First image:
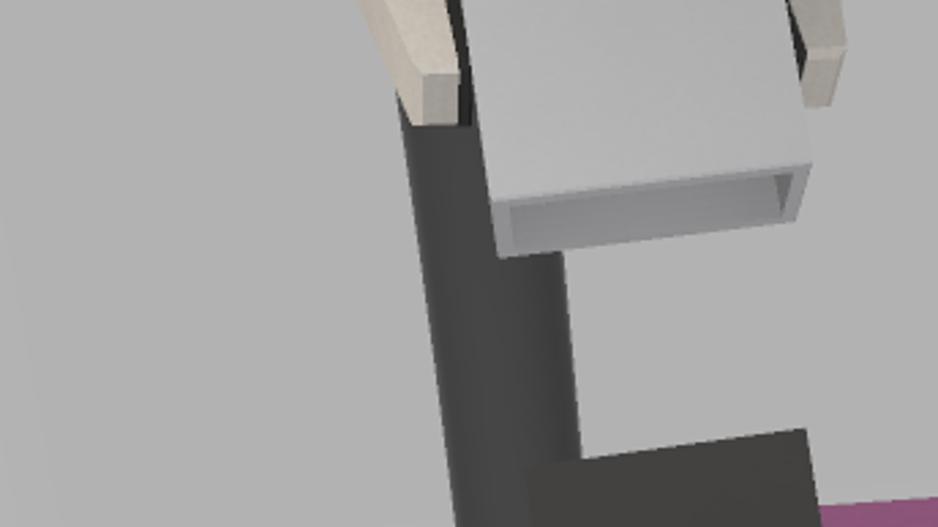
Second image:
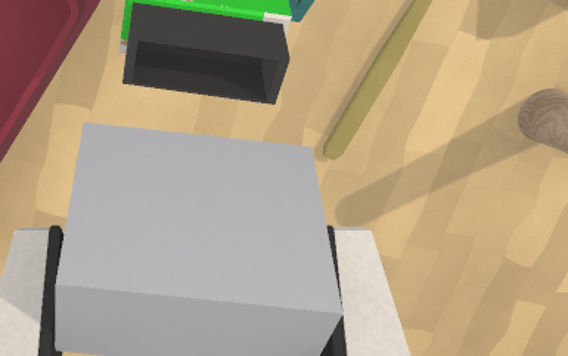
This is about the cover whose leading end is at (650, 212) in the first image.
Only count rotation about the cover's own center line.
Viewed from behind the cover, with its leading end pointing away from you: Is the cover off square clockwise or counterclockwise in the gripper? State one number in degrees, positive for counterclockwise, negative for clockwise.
-8.6

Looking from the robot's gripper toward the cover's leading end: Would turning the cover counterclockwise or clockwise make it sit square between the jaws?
counterclockwise

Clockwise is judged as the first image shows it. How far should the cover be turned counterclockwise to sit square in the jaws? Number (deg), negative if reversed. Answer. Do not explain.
-8.6
